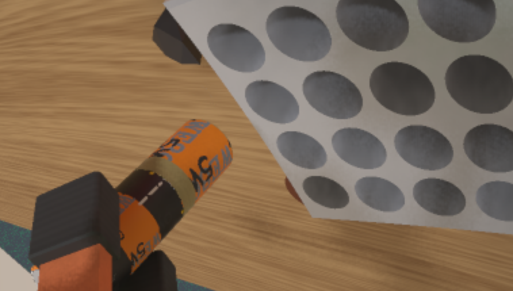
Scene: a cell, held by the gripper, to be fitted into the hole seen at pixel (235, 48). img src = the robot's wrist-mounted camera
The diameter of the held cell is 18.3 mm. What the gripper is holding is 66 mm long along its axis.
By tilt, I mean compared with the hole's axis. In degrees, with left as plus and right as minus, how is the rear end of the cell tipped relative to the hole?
+11°
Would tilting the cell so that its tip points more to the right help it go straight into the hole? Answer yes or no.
no
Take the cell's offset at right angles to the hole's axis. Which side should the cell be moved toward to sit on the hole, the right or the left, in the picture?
left
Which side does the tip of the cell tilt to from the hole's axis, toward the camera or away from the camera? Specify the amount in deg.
away, 10°
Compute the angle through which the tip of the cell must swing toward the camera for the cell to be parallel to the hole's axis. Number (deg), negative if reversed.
10
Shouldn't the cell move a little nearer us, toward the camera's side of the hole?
Yes
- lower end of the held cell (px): [206, 144]
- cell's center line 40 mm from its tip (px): [124, 228]
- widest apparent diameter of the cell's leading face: 61 px
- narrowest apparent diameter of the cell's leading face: 40 px
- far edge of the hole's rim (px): [225, 66]
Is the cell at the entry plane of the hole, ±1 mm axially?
no
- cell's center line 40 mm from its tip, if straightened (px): [141, 254]
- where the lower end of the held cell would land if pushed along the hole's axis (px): [241, 86]
